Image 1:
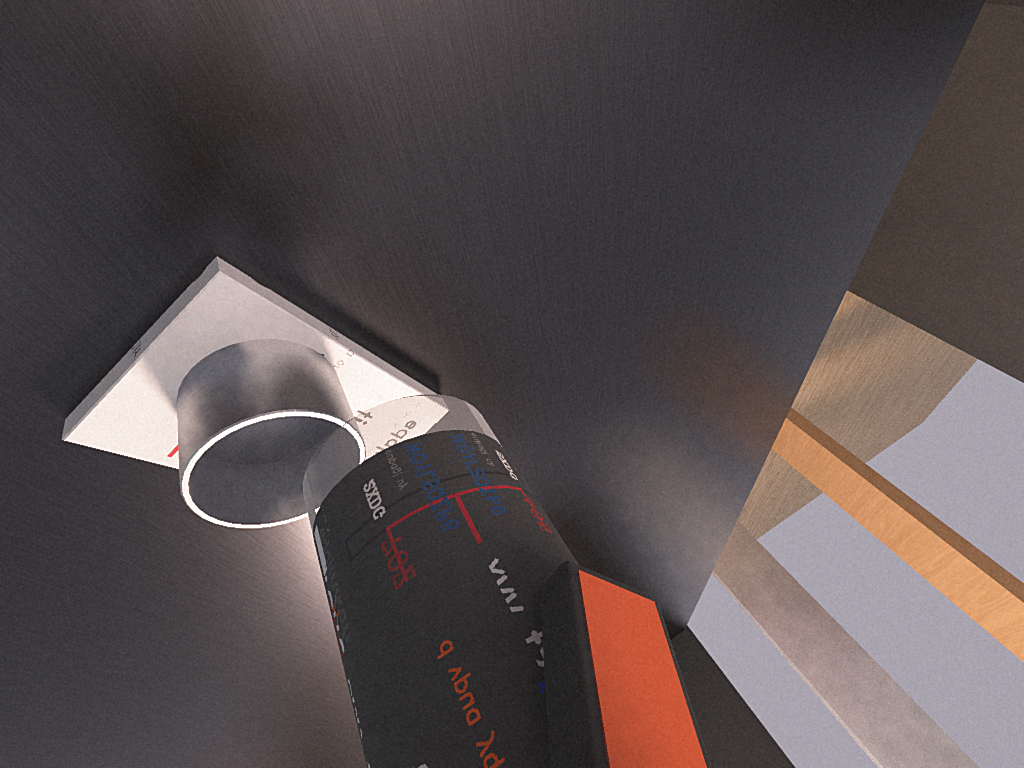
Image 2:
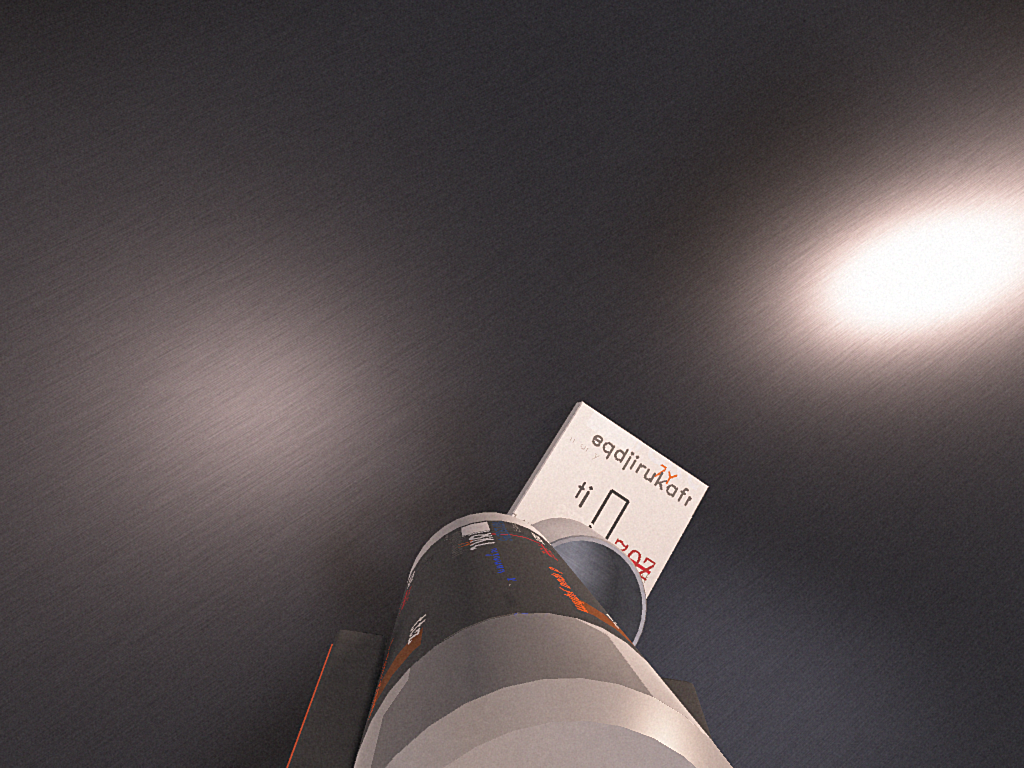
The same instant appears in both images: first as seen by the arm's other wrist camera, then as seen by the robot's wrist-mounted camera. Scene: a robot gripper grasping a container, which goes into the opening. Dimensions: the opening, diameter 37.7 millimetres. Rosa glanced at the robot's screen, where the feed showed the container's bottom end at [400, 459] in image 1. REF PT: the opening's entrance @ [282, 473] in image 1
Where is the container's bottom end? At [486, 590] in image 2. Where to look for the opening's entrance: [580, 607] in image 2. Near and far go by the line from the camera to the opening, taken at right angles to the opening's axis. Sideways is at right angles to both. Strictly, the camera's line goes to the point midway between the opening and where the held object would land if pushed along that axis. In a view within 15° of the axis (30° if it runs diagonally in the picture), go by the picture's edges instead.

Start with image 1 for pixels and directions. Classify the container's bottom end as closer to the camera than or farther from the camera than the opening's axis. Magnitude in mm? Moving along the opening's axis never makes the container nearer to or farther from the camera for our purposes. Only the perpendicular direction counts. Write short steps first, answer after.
Image 1: leading end at [400, 459], opening at [282, 473]
Image 2: leading end at [486, 590], opening at [580, 607]
Let g be the gap along the axis, d the offset away from image 1's camera, and s the offset to the right in image 1
s ≈ 23.3 mm
In image 1 it looks 3.0 mm out along the axis: 0.75 g + 0.65 d - 0.08 s = 3.0
In image 2 it looks -14.9 mm across the axis (right is positive): 0.95 d + 0.3 s = -14.9
Solving: g = 26.5 mm, d = -23.0 mm
Final answer: closer, 23.0 mm

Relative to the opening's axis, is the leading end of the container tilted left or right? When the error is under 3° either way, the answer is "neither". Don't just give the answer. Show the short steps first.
Leading end at [400, 459]
30 mm back along its center line: [461, 599]
If it were straight, that would be at [463, 599]
The difference has a component of 2.5 px left
At about 6.71 px/mm, that's 2.5 / 6.71 = 0.4 mm
Its rear end leans asin(0.4 / 30) = 1° that way, so its leading end points right
Final answer: neither

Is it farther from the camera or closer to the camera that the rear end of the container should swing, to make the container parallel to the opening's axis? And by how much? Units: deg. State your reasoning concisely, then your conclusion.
If it were straight, the container would be seen about 52° from end-on
It's seen about 52° from end-on
Its rear end leans 52 - 52 = 0°
Final answer: 0°
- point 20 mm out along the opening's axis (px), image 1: [297, 541]
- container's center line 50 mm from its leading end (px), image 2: [515, 732]
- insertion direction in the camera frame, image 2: [-0.13, 0.10, 0.99]
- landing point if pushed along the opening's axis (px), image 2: [479, 559]
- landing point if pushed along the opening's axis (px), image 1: [362, 376]
